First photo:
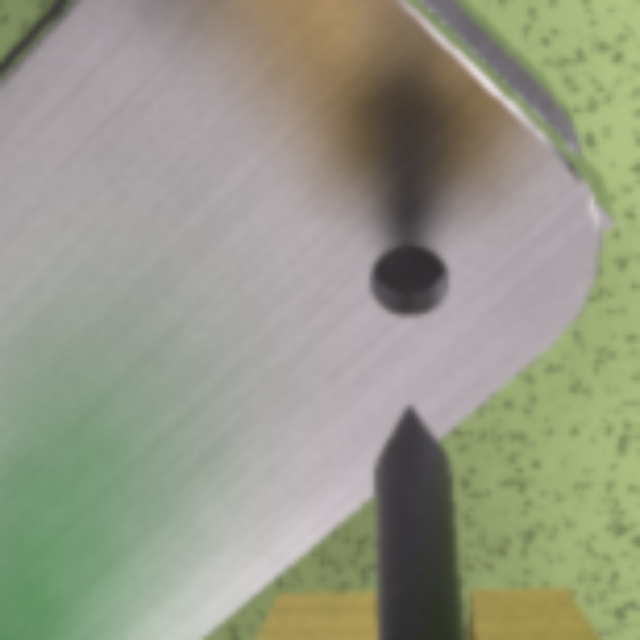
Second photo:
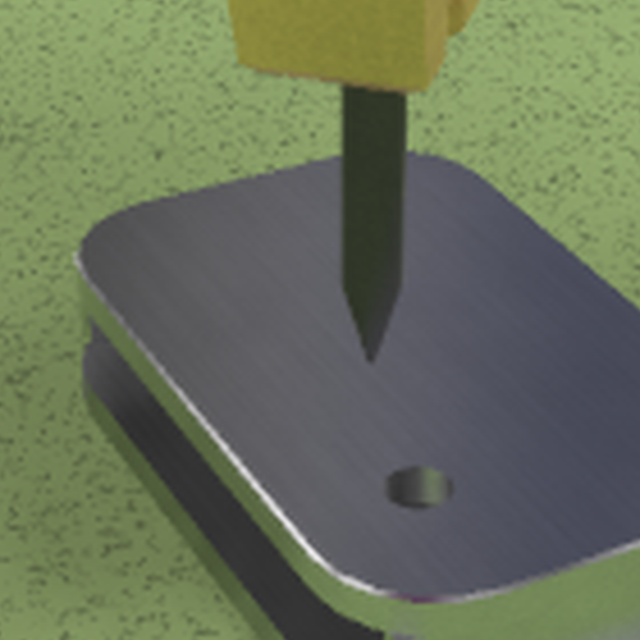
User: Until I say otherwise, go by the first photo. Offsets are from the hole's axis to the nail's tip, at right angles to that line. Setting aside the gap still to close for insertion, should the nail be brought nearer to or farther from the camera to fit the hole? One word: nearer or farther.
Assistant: nearer
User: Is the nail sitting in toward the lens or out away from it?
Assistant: out
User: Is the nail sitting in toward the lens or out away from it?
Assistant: out
